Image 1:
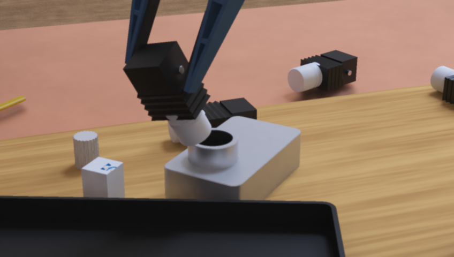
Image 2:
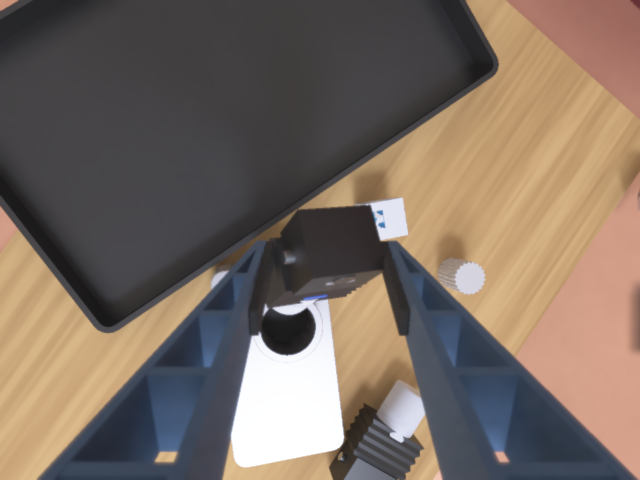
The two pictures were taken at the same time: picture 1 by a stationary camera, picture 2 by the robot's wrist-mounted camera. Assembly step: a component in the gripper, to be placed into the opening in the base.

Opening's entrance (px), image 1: [213, 137]
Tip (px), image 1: [196, 134]
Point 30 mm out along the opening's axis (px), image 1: [212, 87]
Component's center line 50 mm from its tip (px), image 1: [153, 62]
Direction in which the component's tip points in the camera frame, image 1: [0.40, 0.73, 0.56]
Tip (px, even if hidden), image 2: [287, 290]
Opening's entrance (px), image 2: [288, 328]
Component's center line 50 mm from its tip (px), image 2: [337, 245]
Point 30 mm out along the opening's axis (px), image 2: [296, 350]
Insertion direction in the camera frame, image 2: [-0.16, -0.07, 0.98]
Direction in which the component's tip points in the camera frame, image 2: [-0.34, 0.35, 0.87]
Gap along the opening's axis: 8.3 mm
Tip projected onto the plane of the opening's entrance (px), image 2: [285, 286]
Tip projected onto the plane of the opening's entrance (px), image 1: [196, 148]

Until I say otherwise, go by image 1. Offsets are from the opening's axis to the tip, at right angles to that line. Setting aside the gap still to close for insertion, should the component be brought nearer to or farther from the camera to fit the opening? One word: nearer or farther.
farther

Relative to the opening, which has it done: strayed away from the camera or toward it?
toward

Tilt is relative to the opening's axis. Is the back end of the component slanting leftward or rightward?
It slants leftward.

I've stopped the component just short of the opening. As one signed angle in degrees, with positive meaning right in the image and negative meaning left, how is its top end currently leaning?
-24.2°

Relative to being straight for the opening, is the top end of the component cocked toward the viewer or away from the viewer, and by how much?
Toward the viewer, 12.8°

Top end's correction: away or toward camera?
away

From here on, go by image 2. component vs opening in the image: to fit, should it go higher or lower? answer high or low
low

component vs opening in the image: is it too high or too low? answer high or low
high
